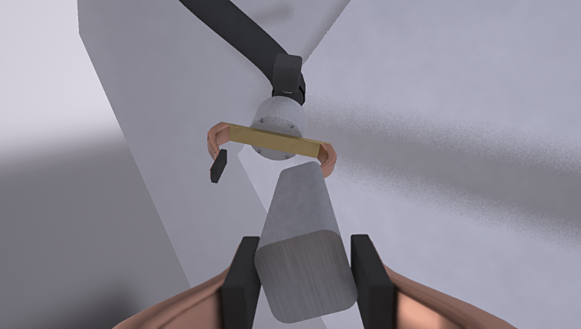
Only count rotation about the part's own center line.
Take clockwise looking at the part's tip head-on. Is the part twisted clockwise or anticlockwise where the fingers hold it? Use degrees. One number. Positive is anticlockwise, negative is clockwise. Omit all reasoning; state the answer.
-15

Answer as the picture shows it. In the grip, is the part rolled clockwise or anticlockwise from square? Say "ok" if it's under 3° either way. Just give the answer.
anticlockwise

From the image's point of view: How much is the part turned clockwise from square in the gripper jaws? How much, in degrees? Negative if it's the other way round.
-15
